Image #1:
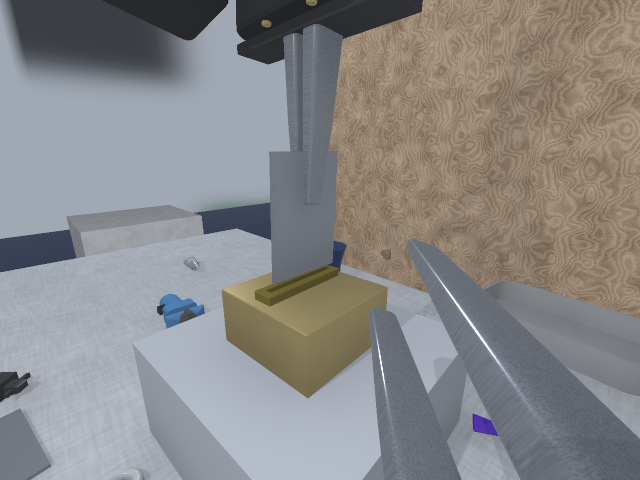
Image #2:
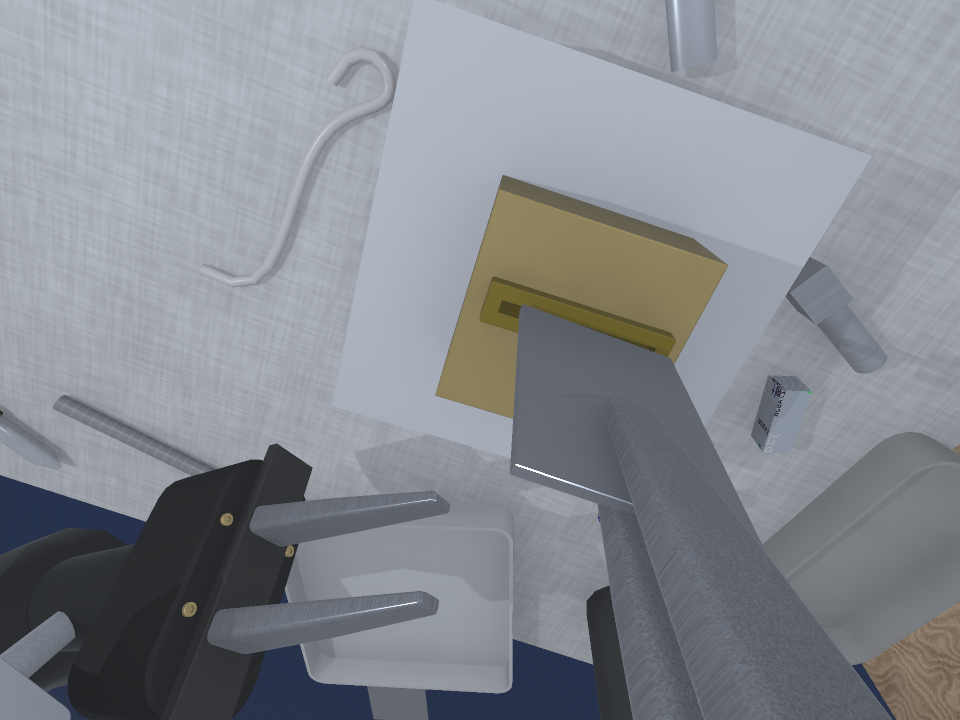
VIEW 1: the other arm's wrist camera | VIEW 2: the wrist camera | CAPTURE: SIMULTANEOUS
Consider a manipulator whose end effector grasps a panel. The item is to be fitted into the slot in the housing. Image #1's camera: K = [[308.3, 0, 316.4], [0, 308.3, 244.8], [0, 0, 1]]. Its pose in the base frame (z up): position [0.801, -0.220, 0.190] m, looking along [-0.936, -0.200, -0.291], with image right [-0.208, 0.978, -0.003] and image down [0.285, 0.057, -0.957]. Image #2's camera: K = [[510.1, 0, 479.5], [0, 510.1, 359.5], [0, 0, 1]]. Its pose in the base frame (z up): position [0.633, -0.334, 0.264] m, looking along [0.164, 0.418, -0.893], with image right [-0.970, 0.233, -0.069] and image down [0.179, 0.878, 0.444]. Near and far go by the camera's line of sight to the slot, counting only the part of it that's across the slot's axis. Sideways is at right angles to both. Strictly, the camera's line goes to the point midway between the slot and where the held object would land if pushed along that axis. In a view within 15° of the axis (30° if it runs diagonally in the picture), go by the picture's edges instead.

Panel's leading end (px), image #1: (304, 272)
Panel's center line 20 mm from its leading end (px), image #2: (603, 366)
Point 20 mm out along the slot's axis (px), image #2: (584, 358)
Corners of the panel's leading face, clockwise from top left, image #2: (522, 303), (670, 358), (666, 365), (519, 311)
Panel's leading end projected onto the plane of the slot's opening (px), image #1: (304, 275)

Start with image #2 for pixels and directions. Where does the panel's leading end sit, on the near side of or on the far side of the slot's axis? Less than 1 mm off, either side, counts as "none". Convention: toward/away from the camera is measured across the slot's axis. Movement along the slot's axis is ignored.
Far side
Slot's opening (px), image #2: (577, 330)
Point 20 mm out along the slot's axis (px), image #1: (299, 248)

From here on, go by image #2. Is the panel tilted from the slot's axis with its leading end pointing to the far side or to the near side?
Near side

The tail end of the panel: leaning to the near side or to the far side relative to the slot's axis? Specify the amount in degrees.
2° to the far side
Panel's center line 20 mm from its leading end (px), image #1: (305, 242)
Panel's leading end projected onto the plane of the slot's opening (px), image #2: (594, 331)
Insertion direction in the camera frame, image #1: [0.00, 0.96, 0.29]
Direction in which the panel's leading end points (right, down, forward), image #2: [0.09, -0.48, 0.87]

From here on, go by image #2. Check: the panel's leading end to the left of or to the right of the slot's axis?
Right

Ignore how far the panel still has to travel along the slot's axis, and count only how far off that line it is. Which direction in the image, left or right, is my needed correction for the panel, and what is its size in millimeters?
Left, 5.0 mm
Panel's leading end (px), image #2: (595, 334)
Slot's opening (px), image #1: (300, 278)

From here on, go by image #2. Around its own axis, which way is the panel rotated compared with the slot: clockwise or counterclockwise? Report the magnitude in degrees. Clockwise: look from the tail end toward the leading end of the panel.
3° clockwise

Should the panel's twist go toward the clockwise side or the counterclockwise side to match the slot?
counterclockwise

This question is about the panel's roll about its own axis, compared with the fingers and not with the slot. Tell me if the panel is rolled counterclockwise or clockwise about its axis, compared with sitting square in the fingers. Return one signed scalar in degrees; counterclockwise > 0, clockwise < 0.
0
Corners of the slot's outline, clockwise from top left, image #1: (265, 290), (324, 266), (329, 268), (270, 292)
